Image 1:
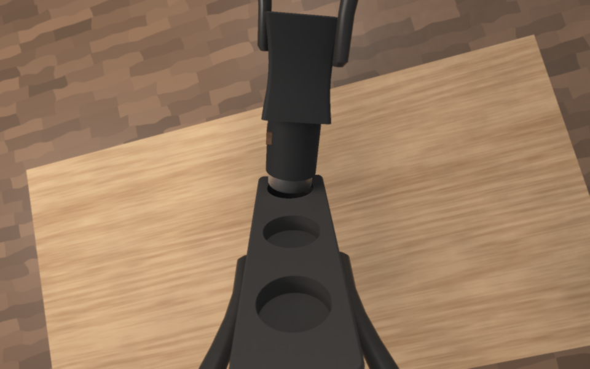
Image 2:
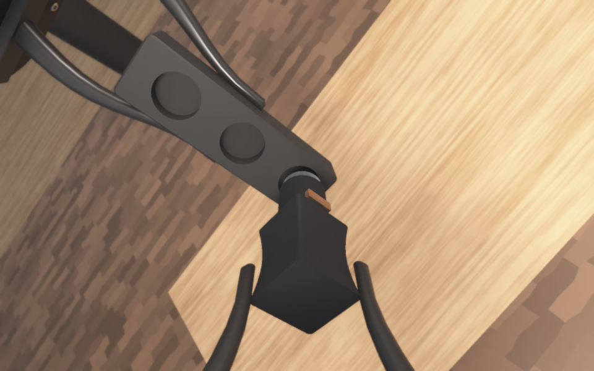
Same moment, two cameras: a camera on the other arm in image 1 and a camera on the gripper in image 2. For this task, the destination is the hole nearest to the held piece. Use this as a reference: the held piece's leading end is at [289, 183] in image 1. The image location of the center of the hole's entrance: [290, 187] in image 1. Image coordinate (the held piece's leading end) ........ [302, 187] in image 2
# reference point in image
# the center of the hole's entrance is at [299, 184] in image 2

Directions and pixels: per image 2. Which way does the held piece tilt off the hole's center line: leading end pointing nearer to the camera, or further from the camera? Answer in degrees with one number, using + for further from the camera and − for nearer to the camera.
-3.1

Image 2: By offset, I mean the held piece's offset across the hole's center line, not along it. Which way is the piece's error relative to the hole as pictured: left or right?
Right

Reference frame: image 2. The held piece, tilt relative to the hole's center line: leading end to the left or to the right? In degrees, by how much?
Right, 4.8°

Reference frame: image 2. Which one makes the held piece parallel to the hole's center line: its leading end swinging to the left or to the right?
Left

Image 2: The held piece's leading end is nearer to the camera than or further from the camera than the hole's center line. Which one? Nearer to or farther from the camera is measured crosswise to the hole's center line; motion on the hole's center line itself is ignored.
Further
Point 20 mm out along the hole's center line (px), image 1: [289, 149]
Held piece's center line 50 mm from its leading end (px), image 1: [297, 80]
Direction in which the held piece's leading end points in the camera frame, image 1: [-0.07, 0.89, 0.45]
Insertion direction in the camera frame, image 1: [0.02, 0.90, 0.44]
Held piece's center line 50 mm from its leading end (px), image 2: [303, 250]
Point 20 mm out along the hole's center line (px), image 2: [302, 203]
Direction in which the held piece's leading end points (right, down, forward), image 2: [0.00, -0.54, 0.84]
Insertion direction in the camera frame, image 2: [-0.08, -0.48, 0.87]
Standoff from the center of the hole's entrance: 1.2 mm
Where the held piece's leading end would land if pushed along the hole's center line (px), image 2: [301, 186]
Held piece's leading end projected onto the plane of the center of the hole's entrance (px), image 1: [289, 185]
